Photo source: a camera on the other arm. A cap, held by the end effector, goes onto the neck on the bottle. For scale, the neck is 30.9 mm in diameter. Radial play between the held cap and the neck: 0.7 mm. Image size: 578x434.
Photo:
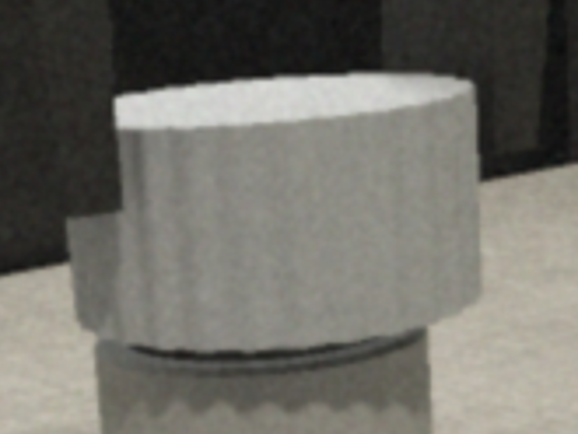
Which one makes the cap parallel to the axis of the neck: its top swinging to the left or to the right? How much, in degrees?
0°

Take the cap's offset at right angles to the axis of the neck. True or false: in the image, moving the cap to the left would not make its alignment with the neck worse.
True

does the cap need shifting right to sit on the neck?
no

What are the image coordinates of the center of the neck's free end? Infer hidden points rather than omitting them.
[258, 328]

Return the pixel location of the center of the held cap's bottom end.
[276, 302]

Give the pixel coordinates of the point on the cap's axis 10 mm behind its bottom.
[269, 193]

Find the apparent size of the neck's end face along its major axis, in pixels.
321 px

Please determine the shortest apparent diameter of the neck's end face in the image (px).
71 px

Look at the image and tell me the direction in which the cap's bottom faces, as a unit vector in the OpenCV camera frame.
[0.08, 0.97, 0.25]

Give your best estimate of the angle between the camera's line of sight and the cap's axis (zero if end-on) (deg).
78°

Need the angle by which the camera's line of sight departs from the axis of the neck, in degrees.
77°

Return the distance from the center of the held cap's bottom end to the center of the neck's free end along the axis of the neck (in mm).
2.6 mm

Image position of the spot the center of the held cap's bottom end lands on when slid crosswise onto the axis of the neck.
[257, 301]

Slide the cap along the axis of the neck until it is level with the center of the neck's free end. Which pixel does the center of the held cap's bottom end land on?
[278, 329]

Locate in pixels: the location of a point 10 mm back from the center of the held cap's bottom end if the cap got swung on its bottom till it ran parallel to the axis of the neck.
[269, 193]
